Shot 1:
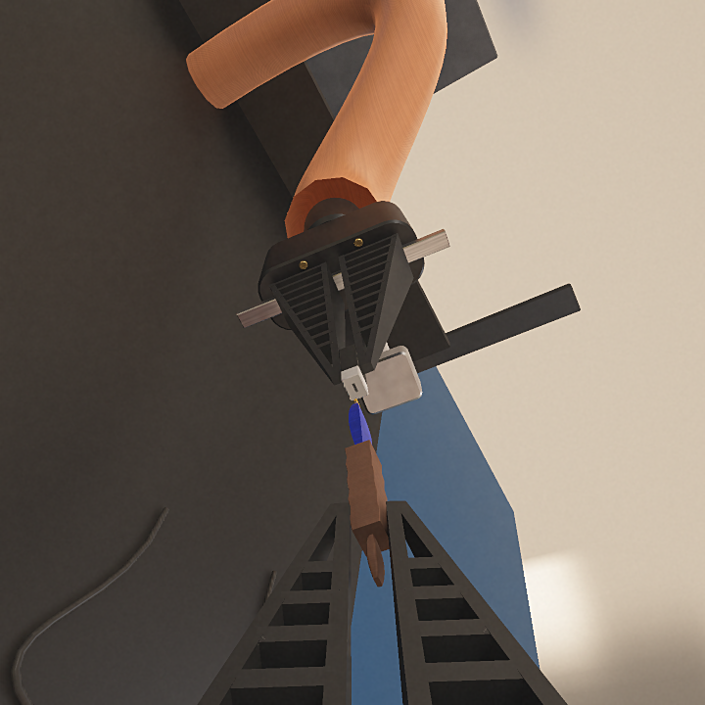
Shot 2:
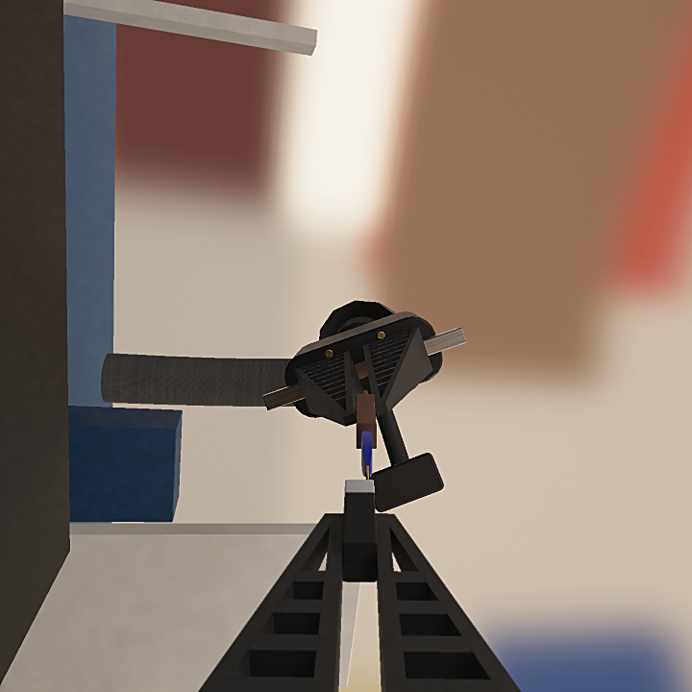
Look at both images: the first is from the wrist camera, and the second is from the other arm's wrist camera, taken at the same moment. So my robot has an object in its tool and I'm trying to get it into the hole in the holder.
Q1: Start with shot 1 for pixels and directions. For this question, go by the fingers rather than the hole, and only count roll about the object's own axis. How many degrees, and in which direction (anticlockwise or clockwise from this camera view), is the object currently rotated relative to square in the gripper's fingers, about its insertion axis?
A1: 19°, anticlockwise
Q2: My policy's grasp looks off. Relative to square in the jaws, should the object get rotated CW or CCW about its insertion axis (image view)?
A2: CW
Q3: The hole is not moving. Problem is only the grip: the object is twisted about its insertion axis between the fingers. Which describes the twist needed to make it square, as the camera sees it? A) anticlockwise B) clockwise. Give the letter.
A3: B
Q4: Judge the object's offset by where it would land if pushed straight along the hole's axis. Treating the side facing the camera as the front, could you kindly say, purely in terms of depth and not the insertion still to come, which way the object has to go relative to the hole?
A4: Toward the back
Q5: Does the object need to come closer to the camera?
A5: No.
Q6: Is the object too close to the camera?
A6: Yes.
